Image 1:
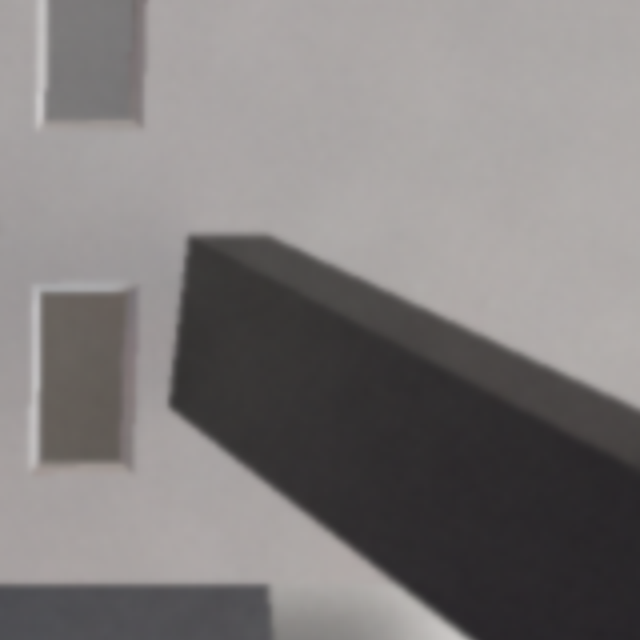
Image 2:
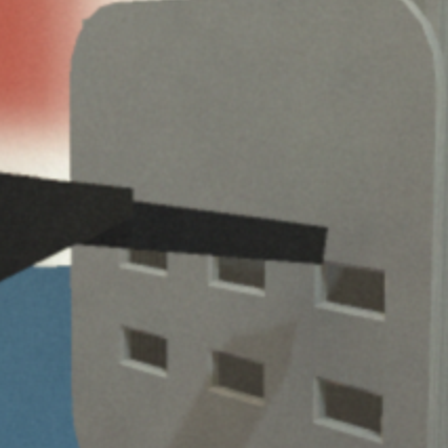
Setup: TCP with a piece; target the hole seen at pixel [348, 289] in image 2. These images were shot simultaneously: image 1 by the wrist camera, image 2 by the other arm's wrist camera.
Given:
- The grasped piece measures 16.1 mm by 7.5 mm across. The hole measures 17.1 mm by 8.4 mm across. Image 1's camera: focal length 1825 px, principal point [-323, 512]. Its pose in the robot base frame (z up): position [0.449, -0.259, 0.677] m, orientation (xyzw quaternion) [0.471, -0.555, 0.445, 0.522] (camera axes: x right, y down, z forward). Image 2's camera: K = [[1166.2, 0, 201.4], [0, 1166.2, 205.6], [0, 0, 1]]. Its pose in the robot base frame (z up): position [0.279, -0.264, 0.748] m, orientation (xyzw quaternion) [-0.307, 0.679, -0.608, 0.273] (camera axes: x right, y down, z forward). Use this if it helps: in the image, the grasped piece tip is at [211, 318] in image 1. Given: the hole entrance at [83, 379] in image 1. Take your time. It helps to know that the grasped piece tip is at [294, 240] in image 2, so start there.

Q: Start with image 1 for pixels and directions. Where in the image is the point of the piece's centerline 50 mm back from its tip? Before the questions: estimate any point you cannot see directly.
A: [504, 498]

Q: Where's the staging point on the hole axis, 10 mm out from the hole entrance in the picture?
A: [101, 389]

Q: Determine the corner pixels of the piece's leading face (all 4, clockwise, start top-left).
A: [193, 243], [248, 243], [229, 391], [175, 392]

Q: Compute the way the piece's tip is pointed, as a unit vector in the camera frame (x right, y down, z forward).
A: [-0.11, -0.34, 0.93]

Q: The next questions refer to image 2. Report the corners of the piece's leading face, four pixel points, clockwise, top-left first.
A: [267, 223], [325, 232], [321, 258], [263, 249]

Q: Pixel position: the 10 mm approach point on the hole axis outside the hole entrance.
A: [314, 295]

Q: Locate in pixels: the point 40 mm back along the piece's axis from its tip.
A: [168, 227]

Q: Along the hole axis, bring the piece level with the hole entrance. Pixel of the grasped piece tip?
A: [326, 236]

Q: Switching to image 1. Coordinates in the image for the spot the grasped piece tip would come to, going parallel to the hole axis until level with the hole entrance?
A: [189, 313]

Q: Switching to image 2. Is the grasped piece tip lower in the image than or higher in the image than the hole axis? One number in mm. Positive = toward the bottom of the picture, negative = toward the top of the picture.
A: -11.2

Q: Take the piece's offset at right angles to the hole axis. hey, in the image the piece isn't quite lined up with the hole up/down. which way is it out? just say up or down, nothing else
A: up

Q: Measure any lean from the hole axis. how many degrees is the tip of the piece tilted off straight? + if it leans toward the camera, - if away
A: -13°

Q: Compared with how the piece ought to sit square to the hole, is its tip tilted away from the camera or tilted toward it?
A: Away from the camera

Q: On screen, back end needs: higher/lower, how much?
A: Lower, 7°

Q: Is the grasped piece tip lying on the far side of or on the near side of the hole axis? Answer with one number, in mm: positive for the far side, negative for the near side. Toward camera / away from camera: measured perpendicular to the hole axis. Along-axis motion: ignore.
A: 3.9

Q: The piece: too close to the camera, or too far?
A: Too far

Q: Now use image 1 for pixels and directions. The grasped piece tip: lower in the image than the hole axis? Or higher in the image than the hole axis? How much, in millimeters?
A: Higher, 6.5 mm
